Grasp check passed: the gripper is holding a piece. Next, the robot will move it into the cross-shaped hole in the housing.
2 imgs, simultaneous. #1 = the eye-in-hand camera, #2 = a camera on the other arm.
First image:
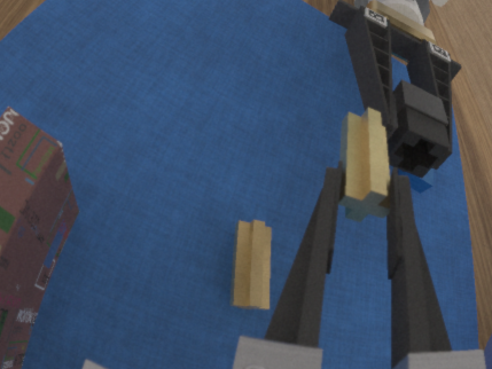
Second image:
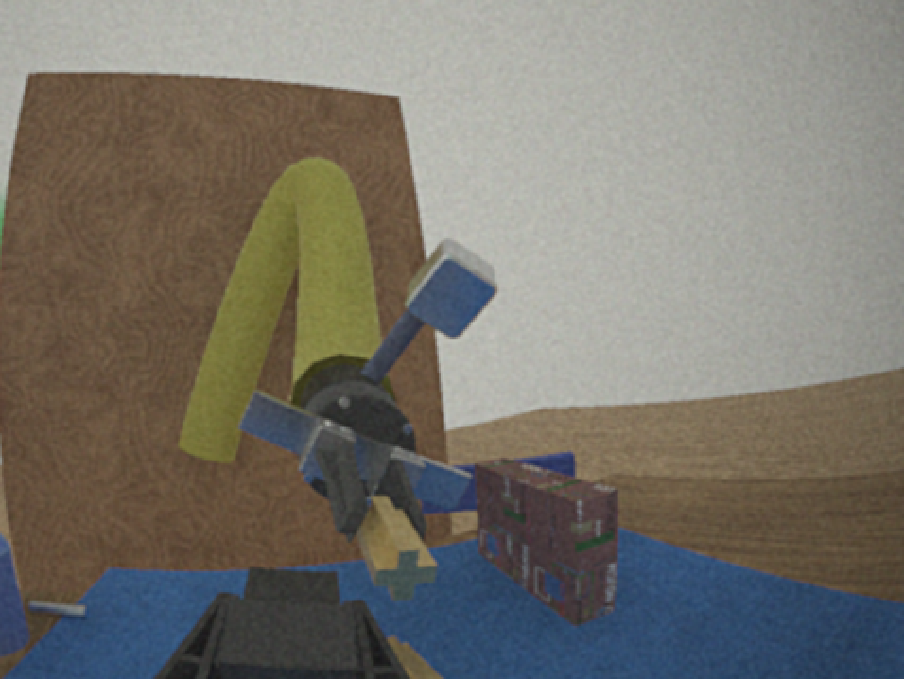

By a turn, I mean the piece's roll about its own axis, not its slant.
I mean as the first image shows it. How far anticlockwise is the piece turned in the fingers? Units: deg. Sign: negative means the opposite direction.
-22

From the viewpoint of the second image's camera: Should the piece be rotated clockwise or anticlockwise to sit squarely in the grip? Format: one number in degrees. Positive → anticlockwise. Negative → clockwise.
-22

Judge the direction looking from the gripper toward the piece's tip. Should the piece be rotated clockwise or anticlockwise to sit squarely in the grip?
Anticlockwise
